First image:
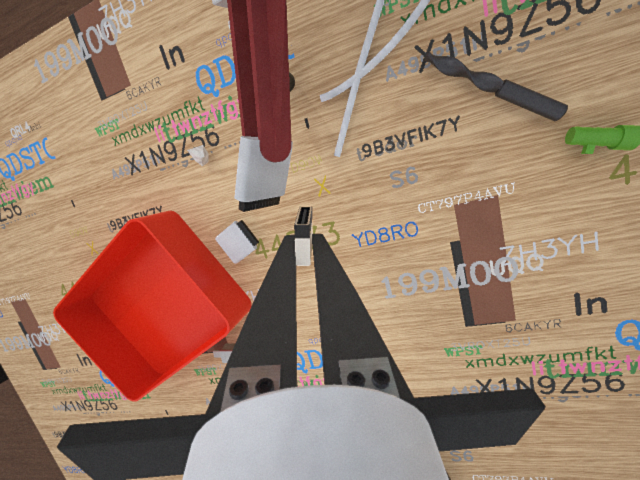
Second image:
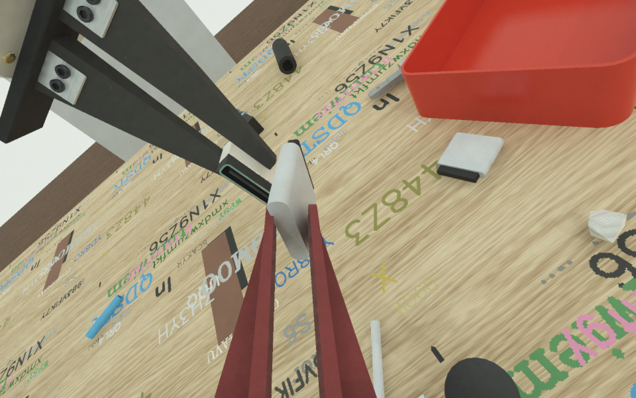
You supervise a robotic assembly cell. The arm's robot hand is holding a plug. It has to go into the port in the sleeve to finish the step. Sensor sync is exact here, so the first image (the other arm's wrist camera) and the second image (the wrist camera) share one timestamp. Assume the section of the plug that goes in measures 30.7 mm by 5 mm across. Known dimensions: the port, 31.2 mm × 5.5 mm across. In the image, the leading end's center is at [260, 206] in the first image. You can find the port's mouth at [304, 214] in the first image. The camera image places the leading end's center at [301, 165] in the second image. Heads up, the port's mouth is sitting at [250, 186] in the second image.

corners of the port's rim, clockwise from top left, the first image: [301, 206], [310, 206], [307, 224], [296, 224]
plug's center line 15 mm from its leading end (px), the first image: [263, 182]
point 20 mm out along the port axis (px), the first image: [303, 179]
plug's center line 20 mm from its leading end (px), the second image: [296, 197]
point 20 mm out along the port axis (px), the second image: [246, 214]
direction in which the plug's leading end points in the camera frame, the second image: [0.08, -0.74, 0.67]
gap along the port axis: 2.1 mm
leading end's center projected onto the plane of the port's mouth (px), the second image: [301, 163]
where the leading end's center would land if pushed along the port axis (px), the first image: [260, 210]
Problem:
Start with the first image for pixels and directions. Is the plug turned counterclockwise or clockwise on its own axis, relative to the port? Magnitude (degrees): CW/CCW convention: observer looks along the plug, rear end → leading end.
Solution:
clockwise, 32 degrees
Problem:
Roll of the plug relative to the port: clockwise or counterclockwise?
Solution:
clockwise
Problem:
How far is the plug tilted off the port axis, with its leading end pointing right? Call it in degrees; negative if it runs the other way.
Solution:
-12
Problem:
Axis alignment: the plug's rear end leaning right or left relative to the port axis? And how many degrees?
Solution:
right, 12 degrees
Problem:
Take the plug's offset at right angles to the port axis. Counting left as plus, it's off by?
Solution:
24.9 mm
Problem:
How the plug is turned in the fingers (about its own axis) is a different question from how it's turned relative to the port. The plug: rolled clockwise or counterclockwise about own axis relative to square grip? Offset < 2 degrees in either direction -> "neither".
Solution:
counterclockwise
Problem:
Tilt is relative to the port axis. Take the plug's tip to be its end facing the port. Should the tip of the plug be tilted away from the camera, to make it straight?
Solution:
No
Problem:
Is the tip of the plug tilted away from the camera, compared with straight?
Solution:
Yes
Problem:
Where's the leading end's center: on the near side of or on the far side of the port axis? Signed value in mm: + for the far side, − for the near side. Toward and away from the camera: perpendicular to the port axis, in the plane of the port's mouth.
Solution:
13.0
